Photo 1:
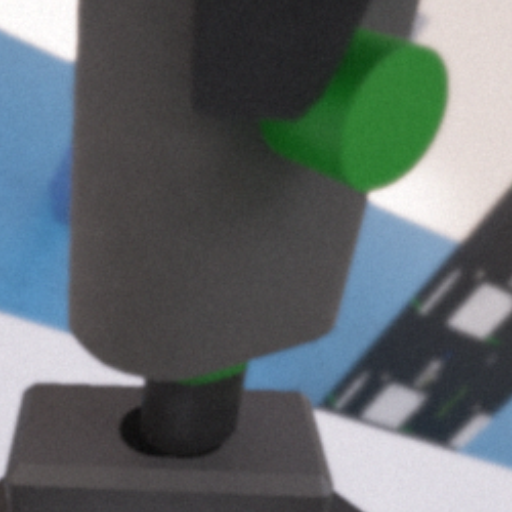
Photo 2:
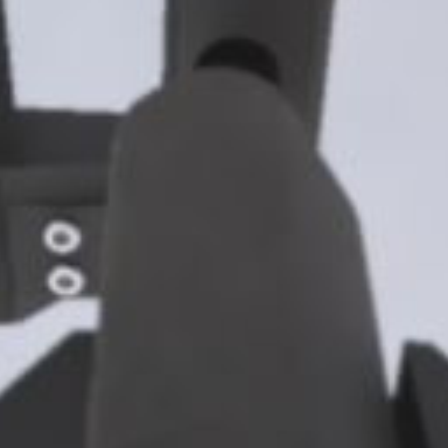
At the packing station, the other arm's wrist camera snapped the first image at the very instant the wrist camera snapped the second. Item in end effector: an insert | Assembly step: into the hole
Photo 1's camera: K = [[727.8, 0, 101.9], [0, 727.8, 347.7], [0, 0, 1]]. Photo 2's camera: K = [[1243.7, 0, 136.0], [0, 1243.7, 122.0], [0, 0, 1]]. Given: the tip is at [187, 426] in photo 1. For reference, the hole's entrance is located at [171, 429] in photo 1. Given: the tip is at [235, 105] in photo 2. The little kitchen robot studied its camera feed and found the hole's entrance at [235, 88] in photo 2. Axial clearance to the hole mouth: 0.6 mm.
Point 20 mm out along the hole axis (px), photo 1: [181, 299]
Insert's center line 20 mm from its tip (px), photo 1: [207, 291]
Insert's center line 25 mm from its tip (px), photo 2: [241, 238]
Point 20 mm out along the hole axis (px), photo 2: [232, 182]
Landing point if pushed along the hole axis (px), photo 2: [235, 102]
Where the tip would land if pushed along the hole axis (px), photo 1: [187, 429]

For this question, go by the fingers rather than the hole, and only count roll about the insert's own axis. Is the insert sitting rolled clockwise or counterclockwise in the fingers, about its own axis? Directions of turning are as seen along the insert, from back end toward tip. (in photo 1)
Counterclockwise

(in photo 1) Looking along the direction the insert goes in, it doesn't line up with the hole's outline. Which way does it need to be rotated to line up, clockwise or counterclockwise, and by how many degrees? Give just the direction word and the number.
clockwise 31.9

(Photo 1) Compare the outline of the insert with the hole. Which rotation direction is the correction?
Clockwise

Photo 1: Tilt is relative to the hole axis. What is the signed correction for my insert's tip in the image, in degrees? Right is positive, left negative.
2.5°

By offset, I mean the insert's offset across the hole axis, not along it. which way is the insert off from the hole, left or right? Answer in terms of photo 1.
right

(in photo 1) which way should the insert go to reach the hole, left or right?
left

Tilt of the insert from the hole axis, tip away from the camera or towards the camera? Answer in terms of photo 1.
Towards

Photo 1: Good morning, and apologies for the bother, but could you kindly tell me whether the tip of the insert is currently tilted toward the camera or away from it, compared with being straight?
Toward

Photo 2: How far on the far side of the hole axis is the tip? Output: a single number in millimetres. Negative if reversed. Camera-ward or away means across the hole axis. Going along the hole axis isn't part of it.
+2
